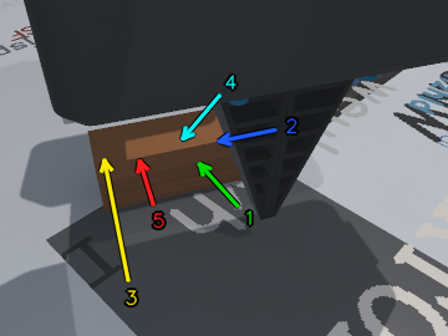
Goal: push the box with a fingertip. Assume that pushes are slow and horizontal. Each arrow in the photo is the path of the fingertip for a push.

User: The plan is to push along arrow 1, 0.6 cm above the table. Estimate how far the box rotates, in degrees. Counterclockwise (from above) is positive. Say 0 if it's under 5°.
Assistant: 18
